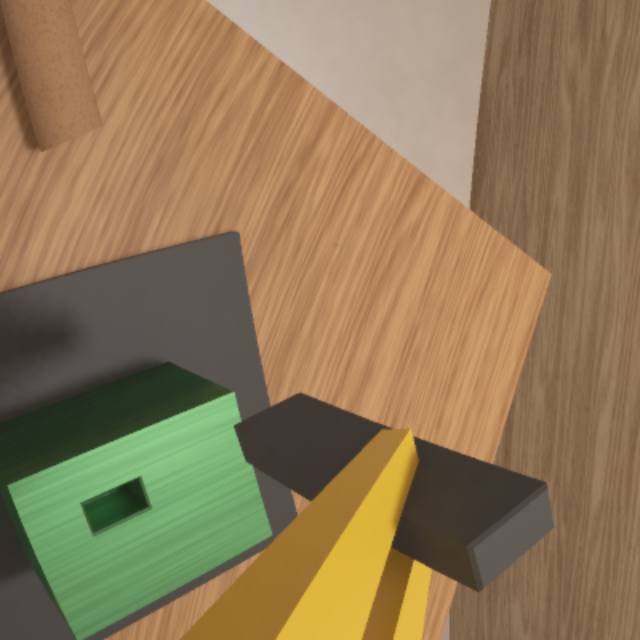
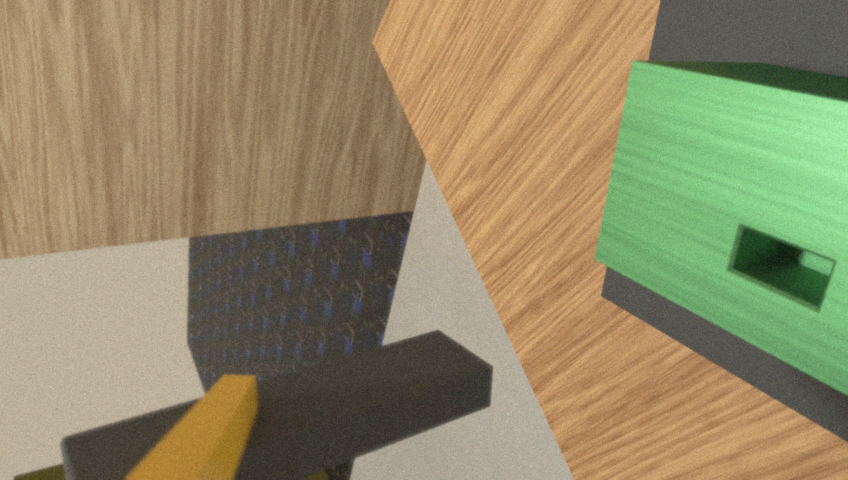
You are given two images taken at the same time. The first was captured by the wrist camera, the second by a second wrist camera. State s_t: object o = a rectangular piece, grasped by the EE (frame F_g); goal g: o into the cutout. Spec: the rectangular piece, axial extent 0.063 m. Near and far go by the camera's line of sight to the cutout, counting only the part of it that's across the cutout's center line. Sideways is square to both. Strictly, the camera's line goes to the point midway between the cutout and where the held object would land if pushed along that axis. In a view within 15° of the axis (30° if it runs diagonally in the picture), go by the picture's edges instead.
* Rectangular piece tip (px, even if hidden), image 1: [271, 425]
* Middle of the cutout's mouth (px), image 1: [117, 506]
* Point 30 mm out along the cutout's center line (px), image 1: [166, 555]
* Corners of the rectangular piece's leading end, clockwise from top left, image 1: [235, 425], [297, 395], [306, 424], [245, 456]
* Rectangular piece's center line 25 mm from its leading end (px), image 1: [343, 461]
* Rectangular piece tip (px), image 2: [465, 365]
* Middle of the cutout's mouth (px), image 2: [777, 266]
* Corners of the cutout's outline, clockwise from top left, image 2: [741, 227], [831, 262], [816, 308], [730, 268]
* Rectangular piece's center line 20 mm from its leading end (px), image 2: [368, 397]
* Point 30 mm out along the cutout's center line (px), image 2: [658, 295]
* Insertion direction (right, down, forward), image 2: [0.85, -0.12, 0.51]
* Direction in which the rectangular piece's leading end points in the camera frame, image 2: [0.82, -0.15, 0.55]
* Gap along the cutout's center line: 44.2 mm
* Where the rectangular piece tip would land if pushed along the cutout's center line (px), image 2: [636, 320]
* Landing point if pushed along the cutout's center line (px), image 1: [179, 380]
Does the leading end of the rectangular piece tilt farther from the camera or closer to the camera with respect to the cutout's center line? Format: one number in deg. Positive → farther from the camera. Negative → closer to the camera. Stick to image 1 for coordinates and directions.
3
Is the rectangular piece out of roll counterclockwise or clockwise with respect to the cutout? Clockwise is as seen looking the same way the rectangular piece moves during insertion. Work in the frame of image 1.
Counterclockwise
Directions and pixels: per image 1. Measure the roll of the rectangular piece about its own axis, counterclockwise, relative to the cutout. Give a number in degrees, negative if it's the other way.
4
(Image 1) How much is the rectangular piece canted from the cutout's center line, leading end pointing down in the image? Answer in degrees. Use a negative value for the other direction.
-2
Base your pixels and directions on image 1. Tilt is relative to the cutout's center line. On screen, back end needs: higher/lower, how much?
Higher, 2°
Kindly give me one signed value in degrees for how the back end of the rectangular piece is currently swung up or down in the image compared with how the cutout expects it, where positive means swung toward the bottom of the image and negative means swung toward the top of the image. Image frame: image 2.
+3°
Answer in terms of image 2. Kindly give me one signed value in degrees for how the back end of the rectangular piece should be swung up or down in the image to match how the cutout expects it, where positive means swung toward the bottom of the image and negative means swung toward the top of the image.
-3°
